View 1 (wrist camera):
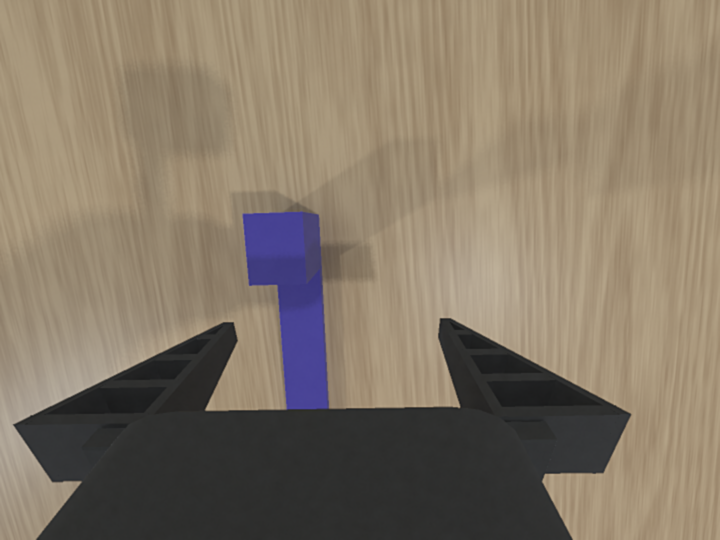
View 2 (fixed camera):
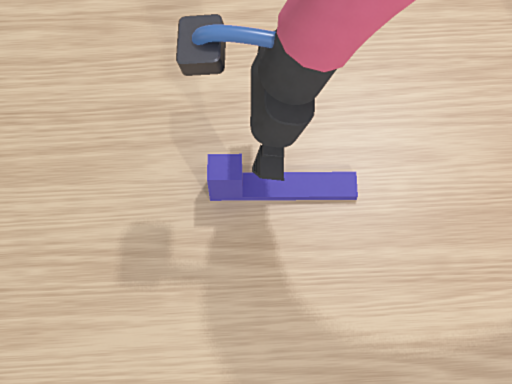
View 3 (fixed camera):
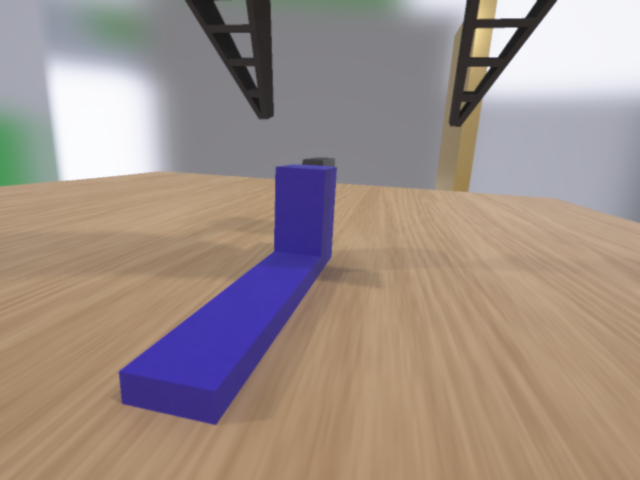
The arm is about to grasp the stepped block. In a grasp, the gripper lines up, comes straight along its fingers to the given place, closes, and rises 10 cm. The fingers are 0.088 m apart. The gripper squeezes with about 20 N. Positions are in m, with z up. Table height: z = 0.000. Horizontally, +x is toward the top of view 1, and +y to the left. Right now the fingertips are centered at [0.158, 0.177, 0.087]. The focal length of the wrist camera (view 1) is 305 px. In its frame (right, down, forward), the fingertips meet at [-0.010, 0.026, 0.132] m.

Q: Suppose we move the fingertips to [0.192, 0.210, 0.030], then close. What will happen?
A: It's held firmly, and lifts cleanly.
